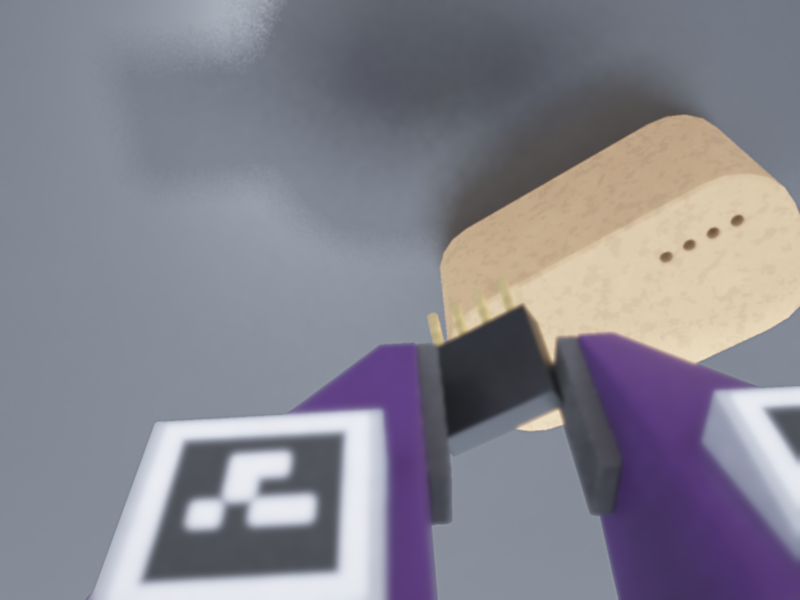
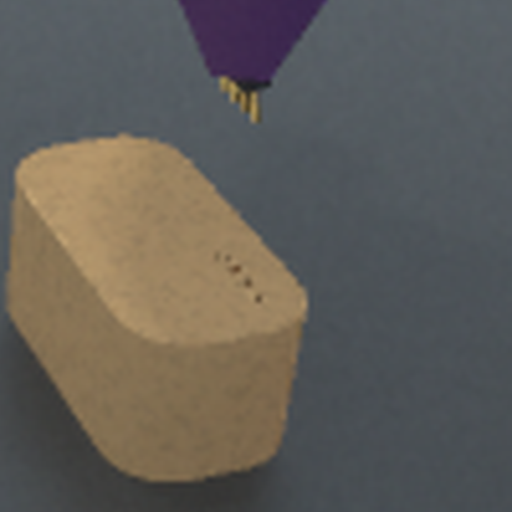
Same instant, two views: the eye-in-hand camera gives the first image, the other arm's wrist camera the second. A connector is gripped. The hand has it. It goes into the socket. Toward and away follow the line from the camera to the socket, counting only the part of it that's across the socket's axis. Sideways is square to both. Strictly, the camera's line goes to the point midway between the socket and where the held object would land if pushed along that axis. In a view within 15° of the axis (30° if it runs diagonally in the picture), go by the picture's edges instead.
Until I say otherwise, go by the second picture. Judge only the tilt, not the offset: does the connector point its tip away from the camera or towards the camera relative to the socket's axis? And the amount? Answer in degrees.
8° away
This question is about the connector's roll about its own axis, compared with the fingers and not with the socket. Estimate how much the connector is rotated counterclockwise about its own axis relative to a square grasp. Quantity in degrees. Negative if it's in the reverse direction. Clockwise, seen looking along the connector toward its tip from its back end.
+29
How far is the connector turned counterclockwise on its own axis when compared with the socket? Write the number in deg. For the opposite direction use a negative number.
-1
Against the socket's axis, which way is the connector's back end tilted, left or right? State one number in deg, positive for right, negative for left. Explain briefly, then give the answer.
Tip at [241, 105]
10 mm back along its center line: [233, 52]
If it were straight, that would be at [250, 48]
The difference has a component of 15.4 px left
At about 6.7 px/mm, that's 15.4 / 6.7 = 2.3 mm
Its back end leans asin(2.3 / 10) = 13° that way, so its tip points right
Answer: -13
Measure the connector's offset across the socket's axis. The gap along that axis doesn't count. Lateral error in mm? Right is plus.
-3.4 mm
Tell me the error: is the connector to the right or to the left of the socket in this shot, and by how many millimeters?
To the left, 3.4 millimeters
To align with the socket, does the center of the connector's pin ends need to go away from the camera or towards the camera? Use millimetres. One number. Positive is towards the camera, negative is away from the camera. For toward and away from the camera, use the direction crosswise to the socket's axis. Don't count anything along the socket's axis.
+33.9
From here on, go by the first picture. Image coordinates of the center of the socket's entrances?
[701, 239]
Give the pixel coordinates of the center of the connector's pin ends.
[466, 299]
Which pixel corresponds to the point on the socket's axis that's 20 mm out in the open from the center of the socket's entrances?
[762, 319]
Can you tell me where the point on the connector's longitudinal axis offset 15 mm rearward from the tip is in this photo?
[491, 388]
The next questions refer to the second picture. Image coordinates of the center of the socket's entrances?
[239, 275]
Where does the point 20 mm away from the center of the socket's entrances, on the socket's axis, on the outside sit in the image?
[258, 156]
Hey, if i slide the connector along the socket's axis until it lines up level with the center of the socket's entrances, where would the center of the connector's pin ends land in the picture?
[234, 153]
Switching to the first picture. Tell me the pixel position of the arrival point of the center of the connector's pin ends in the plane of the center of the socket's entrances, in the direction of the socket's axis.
[460, 266]
